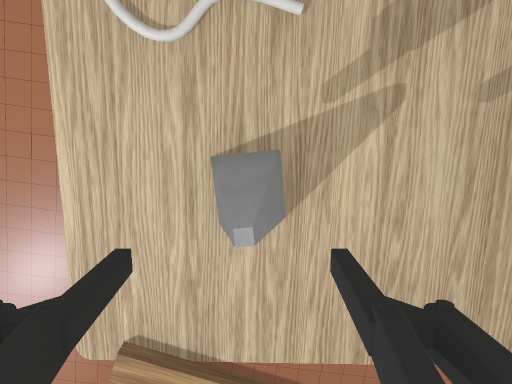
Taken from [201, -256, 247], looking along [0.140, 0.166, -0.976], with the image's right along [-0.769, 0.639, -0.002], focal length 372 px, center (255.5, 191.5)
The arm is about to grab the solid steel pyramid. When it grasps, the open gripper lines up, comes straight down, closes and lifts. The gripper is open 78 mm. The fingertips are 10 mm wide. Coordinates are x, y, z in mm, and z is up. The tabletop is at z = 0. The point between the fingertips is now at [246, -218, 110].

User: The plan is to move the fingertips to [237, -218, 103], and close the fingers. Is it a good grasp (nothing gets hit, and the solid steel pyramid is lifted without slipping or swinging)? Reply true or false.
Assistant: false

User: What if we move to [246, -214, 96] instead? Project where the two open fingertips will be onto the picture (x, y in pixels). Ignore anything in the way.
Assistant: [148, 254] and [330, 254]

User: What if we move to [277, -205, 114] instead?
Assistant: [94, 335] and [290, 335]
